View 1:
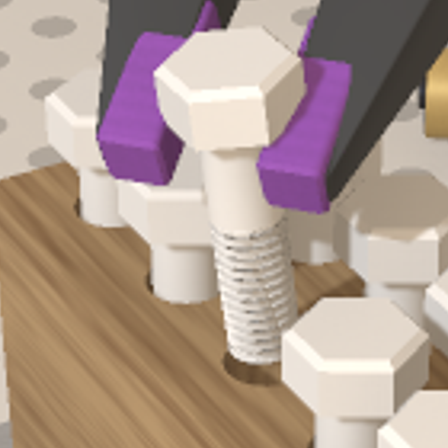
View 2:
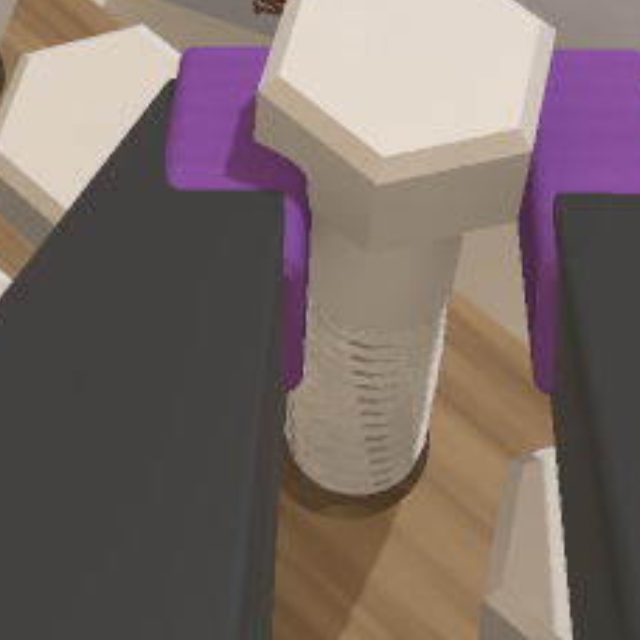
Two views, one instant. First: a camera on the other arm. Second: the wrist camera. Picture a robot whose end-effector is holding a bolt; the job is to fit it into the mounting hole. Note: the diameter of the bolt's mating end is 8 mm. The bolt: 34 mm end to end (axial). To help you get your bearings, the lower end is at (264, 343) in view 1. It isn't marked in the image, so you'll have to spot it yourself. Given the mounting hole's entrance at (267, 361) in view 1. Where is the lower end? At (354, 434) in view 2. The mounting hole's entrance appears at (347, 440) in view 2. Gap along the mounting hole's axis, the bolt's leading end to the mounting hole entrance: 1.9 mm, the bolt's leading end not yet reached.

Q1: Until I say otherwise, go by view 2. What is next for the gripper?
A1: Tilt the bolt's top 5° to the left and 4° toward the viewer, pivoting on its lower end. Shift the bolt 1 mm away from the viewer. Then slide it straight in.
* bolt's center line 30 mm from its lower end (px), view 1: (231, 94)
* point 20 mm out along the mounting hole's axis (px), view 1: (265, 194)
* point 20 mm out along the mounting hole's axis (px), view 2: (345, 263)
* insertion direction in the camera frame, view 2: [0.00, 0.66, 0.75]
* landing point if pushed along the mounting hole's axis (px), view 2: (354, 448)
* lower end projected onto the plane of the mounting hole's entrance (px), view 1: (264, 357)
